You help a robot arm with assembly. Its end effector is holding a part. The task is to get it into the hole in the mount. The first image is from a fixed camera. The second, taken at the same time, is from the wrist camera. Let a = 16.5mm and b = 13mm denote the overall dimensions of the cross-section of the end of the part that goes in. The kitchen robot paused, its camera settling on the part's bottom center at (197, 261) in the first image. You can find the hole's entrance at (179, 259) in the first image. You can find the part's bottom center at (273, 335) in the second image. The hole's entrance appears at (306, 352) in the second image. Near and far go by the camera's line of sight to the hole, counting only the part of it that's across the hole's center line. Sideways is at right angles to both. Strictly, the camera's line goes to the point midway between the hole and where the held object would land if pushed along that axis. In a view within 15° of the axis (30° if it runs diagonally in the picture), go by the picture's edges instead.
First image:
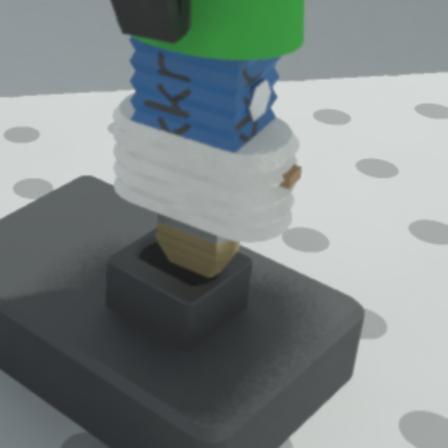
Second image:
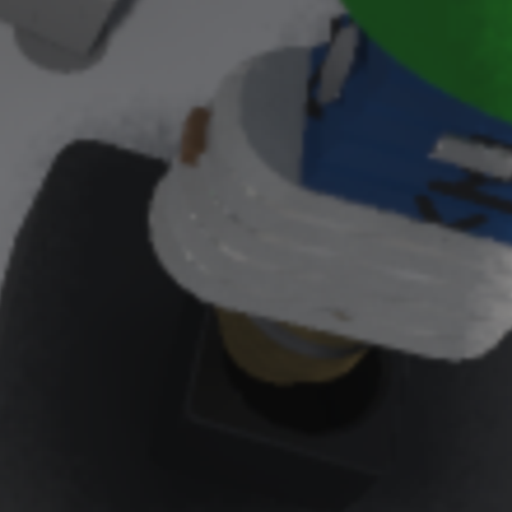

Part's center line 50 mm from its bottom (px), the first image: (205, 43)
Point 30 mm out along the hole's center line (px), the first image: (189, 133)
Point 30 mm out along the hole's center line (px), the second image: (434, 213)
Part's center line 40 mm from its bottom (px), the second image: (456, 111)
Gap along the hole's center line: 1 mm
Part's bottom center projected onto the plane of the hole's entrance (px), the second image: (268, 341)
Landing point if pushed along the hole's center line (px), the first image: (196, 267)
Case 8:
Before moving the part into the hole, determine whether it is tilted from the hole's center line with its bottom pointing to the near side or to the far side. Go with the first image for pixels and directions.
Far side
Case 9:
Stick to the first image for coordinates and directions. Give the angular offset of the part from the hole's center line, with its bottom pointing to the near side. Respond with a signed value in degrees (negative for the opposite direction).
-3
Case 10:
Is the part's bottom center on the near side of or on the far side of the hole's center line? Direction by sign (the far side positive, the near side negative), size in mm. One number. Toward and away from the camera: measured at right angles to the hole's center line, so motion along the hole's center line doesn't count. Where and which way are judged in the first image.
-2
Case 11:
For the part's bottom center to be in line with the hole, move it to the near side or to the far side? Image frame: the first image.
Far side
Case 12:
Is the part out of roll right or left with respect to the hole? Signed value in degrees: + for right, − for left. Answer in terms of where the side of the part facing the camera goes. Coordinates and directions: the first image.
+6
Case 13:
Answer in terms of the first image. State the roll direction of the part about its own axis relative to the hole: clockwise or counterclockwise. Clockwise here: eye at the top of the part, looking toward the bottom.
Counterclockwise
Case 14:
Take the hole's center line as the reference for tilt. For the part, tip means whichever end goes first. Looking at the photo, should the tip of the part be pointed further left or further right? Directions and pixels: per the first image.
It should be pointed further left.
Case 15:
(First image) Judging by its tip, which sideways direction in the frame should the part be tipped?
Left
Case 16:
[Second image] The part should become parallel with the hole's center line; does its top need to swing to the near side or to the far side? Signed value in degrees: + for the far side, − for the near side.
-4
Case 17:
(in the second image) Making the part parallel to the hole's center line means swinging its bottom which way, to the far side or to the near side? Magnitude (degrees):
Far side, 4 degrees
